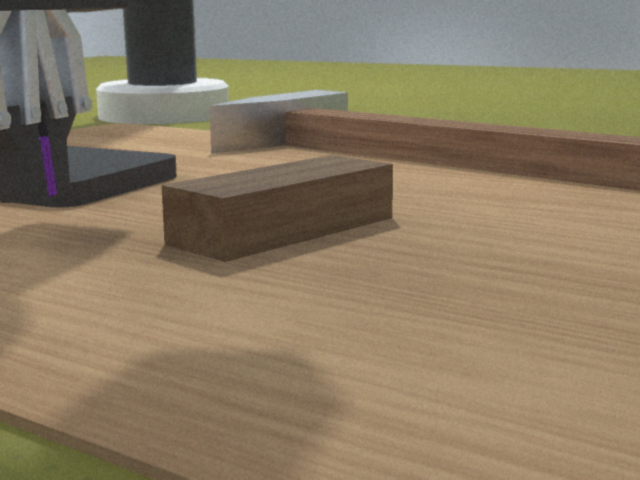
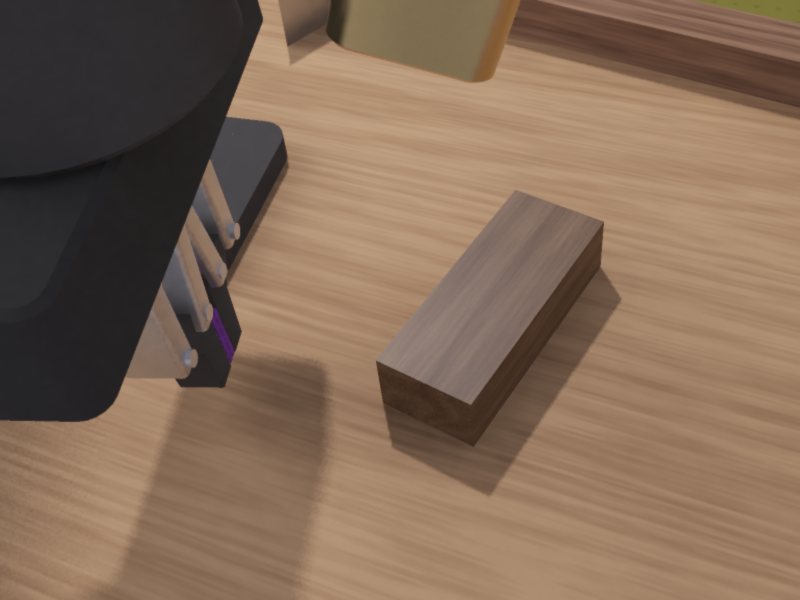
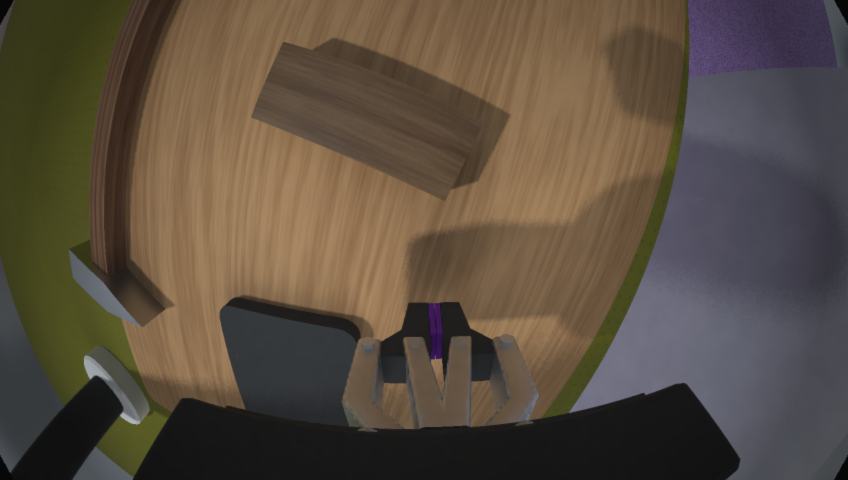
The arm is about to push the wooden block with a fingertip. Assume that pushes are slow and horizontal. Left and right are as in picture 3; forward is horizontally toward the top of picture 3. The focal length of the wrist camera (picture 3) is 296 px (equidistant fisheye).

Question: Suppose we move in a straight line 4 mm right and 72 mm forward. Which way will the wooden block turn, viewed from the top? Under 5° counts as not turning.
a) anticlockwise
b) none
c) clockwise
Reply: a
